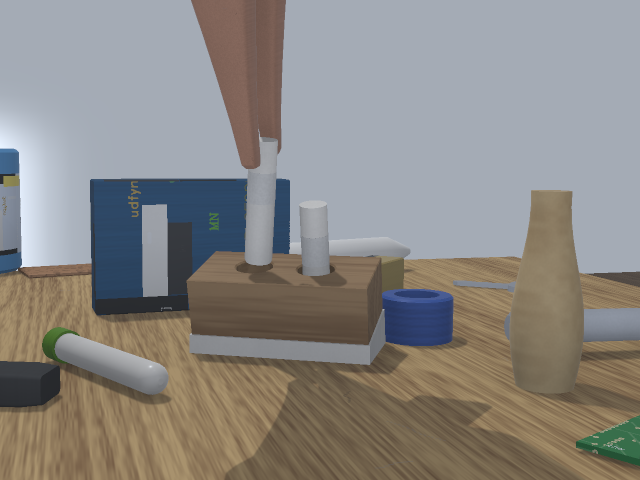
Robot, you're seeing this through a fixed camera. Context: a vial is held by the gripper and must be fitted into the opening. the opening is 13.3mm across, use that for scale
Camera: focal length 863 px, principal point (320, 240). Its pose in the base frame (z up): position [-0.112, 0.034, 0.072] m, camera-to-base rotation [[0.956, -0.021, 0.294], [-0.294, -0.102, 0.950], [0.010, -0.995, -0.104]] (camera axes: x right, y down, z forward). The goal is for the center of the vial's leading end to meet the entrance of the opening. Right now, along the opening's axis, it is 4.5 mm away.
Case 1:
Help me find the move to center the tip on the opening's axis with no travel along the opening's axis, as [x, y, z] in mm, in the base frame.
[0.2, 7.8, 1.6]

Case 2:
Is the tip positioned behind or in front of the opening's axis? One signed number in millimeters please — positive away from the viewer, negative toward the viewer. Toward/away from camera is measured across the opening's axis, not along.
-7.8

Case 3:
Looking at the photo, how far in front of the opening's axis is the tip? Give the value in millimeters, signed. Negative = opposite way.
+7.8

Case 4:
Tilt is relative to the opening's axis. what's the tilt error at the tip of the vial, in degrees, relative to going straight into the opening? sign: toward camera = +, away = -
+2°

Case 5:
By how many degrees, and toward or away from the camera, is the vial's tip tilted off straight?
2 degrees, toward the camera.

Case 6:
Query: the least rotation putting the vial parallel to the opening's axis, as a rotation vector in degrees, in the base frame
[1, -6, -1]

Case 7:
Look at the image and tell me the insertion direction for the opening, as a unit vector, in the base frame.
[0.11, 0.20, -0.97]

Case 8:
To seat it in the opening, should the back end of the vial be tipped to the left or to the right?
left

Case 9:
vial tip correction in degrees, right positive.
6

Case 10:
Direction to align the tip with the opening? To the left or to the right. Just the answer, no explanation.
left

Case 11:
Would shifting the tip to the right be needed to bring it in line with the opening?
no

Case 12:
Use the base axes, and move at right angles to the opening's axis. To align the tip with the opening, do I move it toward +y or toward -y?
+y

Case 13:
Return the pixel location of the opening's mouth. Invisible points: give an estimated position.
(254, 266)

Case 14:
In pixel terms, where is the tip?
(258, 261)

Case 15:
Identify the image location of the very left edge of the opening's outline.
(236, 267)

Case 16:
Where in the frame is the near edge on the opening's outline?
(255, 272)

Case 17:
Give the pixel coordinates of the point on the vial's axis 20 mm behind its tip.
(260, 205)

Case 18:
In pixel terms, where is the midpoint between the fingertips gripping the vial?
(262, 160)

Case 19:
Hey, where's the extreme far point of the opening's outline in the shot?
(254, 259)

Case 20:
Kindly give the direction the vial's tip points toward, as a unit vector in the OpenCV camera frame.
[-0.06, 0.96, 0.28]

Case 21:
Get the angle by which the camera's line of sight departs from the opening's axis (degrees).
70

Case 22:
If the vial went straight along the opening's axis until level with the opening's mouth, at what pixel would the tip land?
(259, 273)

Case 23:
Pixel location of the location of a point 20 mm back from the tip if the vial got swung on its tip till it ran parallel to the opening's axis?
(254, 206)

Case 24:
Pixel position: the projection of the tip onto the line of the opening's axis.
(253, 254)
